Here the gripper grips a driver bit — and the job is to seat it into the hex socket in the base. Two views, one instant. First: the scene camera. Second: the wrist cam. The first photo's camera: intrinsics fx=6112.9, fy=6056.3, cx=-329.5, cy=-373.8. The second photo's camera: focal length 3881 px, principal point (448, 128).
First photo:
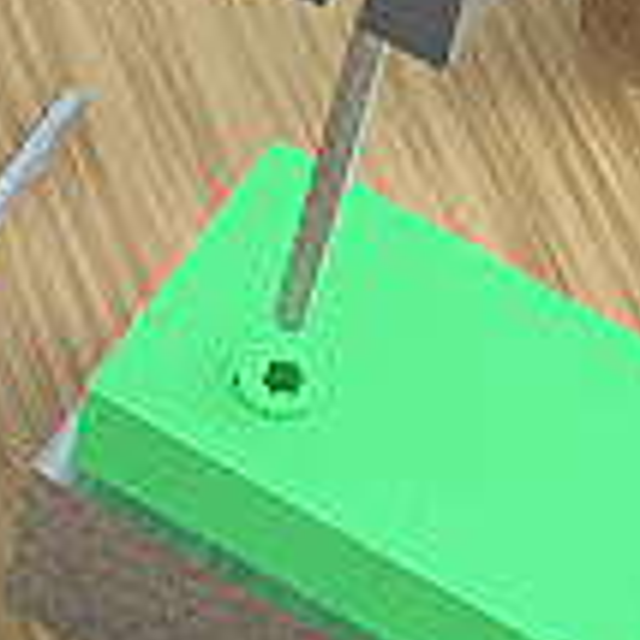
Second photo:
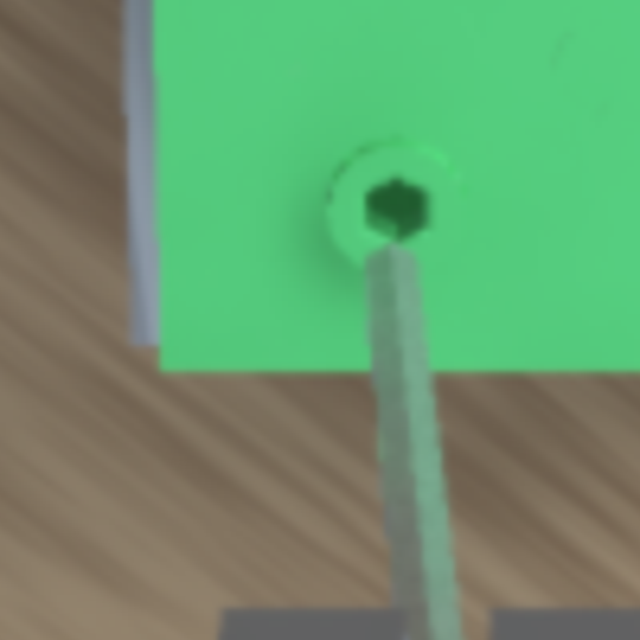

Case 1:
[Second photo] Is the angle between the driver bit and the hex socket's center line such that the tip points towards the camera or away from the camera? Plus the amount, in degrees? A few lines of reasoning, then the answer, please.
If it were straight, the driver bit would be seen about 19° from end-on
It's seen about 22° from end-on
Its tail end leans 22 - 19 = 3° away from the camera, so its tip points towards the camera
Final answer: towards, 3°
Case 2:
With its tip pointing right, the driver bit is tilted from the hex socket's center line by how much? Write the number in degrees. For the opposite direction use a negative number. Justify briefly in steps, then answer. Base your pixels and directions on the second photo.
Tip at (390, 268)
30 mm back along its center line: (412, 490)
If it were straight, that would be at (391, 460)
The difference has a component of 21.3 px right
At about 19.85 px/mm, that's 21.3 / 19.85 = 1.1 mm
Its tail end leans asin(1.1 / 30) = 2° that way, so its tip points left
Final answer: -2
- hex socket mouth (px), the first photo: (281, 375)
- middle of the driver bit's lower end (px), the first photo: (290, 319)
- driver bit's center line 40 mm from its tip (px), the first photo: (360, 73)
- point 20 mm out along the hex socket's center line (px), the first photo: (314, 247)
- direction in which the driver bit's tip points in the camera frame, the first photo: [-0.07, 0.62, 0.79]
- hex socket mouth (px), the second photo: (396, 211)
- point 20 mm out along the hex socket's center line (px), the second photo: (397, 323)
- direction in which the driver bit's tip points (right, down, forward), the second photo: [-0.05, -0.34, 0.94]
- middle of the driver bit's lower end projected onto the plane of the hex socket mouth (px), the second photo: (390, 219)
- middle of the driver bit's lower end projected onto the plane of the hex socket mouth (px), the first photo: (275, 377)
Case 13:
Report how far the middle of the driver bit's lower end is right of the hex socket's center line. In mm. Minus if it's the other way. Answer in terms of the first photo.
-0.5
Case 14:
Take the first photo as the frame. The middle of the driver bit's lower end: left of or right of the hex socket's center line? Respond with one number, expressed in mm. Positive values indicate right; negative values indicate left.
-0.5
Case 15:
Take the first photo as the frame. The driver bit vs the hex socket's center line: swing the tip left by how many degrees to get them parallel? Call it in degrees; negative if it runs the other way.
-1
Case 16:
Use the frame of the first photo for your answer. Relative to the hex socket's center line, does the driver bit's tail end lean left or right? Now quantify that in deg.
right, 1°
